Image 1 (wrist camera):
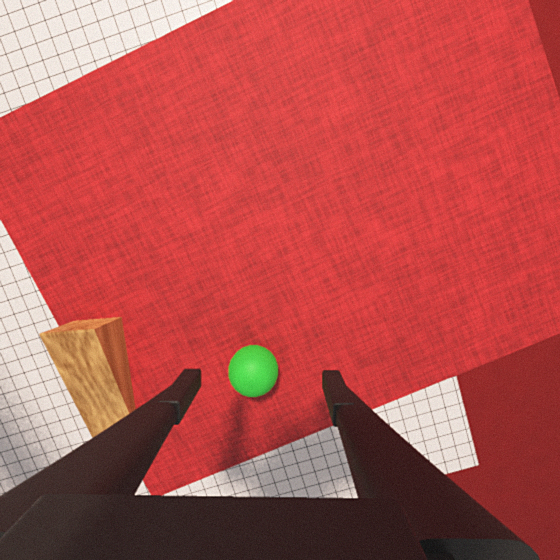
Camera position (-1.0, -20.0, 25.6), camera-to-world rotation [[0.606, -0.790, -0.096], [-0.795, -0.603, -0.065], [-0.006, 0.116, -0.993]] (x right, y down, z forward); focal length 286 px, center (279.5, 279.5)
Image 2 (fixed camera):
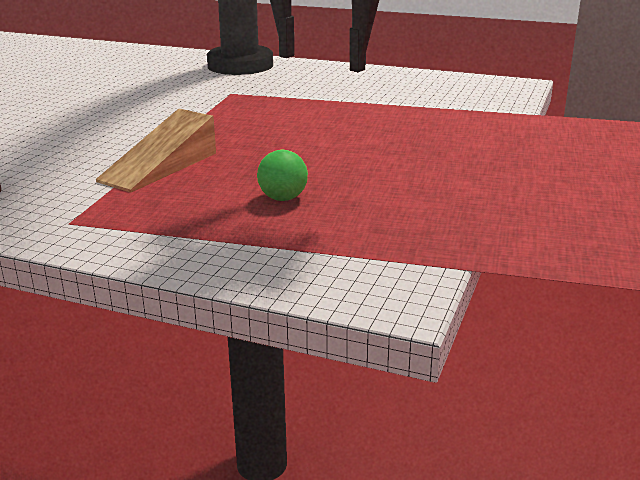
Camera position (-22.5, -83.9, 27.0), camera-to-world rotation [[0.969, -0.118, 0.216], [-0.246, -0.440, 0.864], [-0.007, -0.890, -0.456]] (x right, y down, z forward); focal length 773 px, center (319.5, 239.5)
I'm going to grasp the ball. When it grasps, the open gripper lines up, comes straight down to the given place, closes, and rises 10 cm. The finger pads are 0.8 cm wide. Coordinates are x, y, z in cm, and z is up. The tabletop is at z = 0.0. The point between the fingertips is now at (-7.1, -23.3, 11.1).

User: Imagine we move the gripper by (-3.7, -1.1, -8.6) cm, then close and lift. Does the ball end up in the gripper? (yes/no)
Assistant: yes
